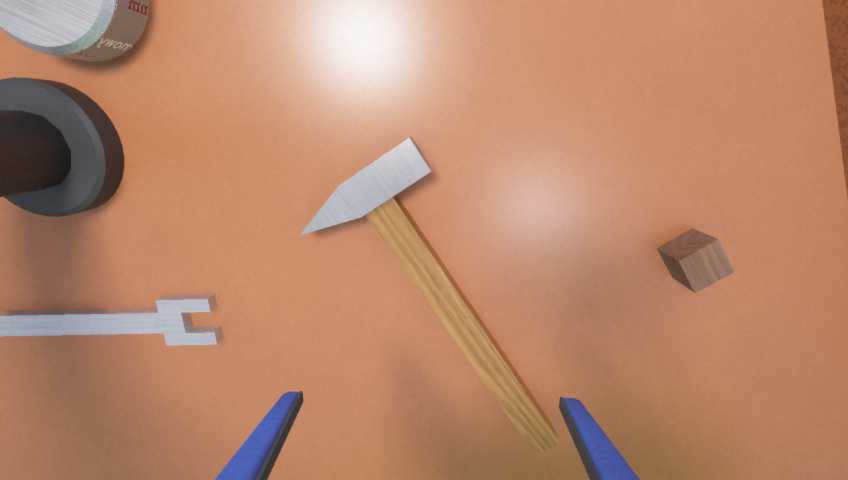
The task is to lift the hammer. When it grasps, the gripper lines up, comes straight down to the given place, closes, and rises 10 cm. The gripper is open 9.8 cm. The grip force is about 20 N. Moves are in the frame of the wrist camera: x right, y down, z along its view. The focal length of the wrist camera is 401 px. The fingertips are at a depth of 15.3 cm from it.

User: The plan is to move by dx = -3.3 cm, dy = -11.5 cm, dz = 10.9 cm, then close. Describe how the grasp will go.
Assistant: It slips out as the fingers close.

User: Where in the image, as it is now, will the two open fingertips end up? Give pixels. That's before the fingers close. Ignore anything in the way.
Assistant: (302, 156) and (451, 157)

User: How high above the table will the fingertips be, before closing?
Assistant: 1.5 cm
